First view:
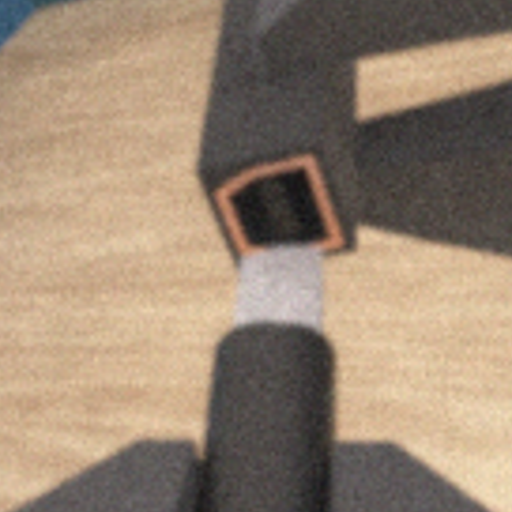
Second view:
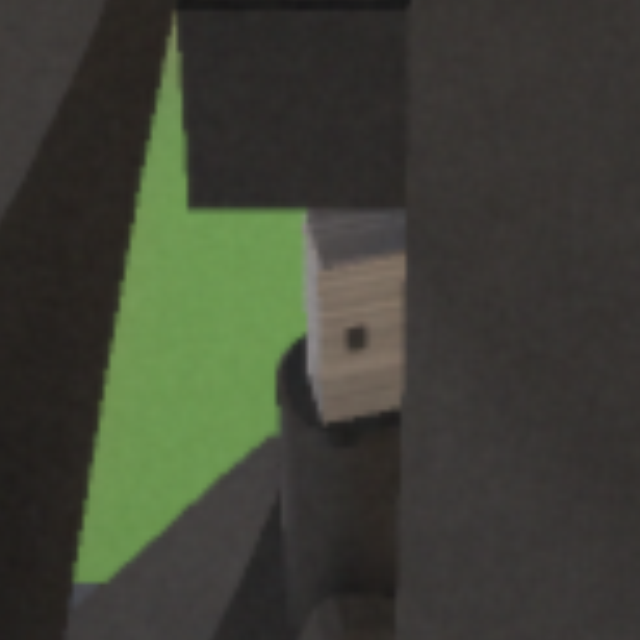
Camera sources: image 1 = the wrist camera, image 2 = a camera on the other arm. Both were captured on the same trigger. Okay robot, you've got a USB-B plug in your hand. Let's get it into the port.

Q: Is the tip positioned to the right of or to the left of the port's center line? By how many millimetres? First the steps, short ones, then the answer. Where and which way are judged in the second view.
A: Tip at (369, 217), port at (307, 145)
Gap along the axis ≈ 5.5 mm
Pushed straight in, it lands at (368, 142)
Its miss has a component of 62.0 px to the right
Scale that way ≈ 16.93 px/mm
Offset = 62.0 / 16.93 = 3.7 mm
Answer: right, 3.7 mm
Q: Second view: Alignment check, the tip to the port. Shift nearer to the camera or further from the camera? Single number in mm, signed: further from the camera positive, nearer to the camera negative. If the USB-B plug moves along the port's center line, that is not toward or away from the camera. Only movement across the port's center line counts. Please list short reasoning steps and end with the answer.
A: The second view: tip at (369, 217), port at (307, 145)
The first view: tip at (283, 280), port at (277, 212)
Let g be the gap along the axis, d the offset away from the second view's camera, and s the offset to the right in the second view
s ≈ 3.7 mm
In the second view it looks 4.4 mm out along the axis: 0.81 g - 0.59 d + 0.01 s = 4.4
In the first view it looks 1.0 mm across the axis (right is positive): -0.95 d + 0.31 s = 1.0
Solving: g = 5.5 mm, d = 0.2 mm
Answer: -0.2
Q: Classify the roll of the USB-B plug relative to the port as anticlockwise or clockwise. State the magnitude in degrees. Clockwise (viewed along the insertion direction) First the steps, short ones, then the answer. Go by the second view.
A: Across its tip, its midline runs from (305, 228) to (433, 206)
Matched to the port, that would run from (303, 217) to (436, 217)
So it's rolled about 15° clockwise
Answer: clockwise, 15°
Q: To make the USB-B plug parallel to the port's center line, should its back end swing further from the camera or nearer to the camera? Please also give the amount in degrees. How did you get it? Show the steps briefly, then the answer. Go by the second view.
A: Tip at (369, 217)
30 mm back along its center line: (375, 580)
If it were straight, that would be at (375, 580)
The difference has a component of 0.0 px nearer to the camera
At about 12.51 px/mm, that's 0.0 / 12.51 = 0.0 mm
Its back end leans asin(0.0 / 30) = 0° that way
Answer: 0°
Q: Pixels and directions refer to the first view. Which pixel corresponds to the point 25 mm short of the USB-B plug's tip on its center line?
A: (268, 486)
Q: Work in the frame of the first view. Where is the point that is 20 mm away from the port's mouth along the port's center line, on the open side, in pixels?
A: (265, 359)
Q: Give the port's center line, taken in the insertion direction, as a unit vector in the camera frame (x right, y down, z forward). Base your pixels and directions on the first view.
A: [0.02, -0.68, 0.73]
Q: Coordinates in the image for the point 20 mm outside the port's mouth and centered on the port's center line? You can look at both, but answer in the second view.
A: (315, 406)
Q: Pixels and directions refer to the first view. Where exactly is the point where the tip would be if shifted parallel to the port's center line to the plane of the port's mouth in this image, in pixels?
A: (285, 243)
